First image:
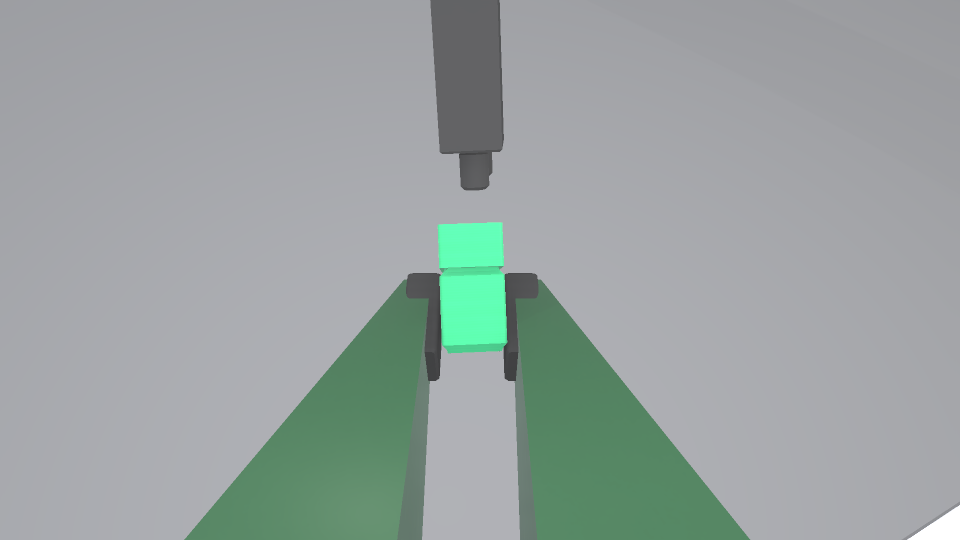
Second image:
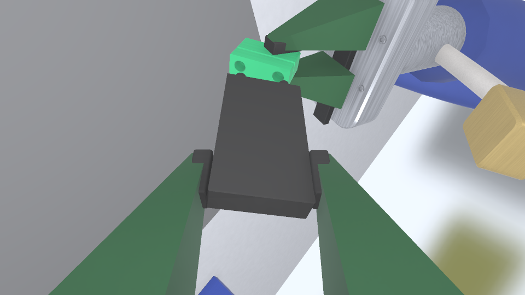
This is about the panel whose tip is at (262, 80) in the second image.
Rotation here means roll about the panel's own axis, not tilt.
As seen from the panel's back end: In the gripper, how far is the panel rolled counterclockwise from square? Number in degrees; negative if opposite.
-11
